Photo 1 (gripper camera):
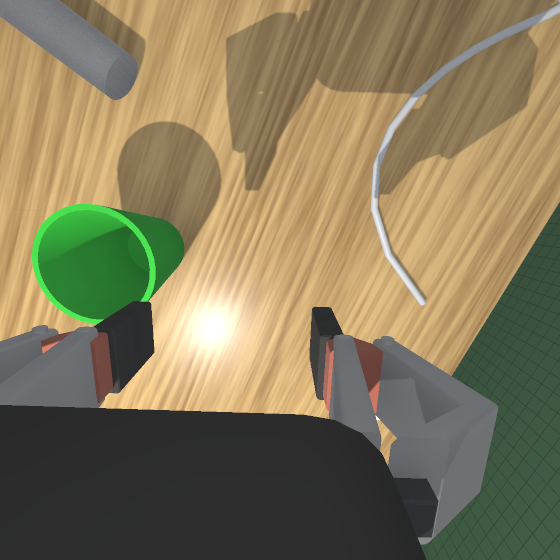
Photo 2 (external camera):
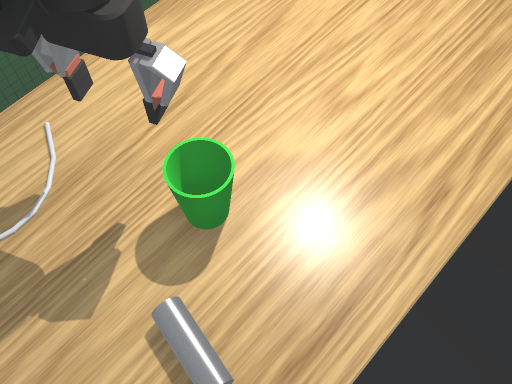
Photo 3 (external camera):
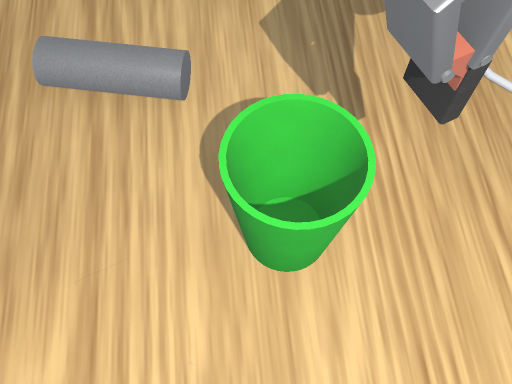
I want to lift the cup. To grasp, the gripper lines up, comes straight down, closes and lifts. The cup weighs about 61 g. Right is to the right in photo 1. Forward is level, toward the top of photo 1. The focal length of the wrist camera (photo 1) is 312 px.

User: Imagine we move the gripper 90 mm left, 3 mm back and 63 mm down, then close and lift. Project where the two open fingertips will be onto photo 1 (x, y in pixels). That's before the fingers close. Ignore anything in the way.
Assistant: [59, 296] and [170, 299]

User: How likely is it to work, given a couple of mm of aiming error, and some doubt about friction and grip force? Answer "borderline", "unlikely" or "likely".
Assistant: likely

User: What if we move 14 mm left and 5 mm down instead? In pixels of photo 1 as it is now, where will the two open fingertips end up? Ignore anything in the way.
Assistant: [128, 324] and [280, 328]

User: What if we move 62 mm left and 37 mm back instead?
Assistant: [37, 395] and [185, 400]
